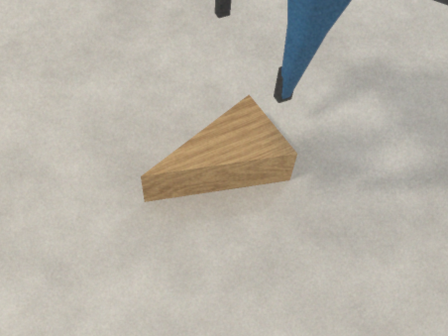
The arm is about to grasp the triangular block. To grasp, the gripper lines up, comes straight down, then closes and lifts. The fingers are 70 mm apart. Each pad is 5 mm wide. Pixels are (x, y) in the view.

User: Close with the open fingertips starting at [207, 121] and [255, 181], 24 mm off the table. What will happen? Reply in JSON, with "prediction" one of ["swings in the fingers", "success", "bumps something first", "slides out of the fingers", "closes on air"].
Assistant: {"prediction": "success"}
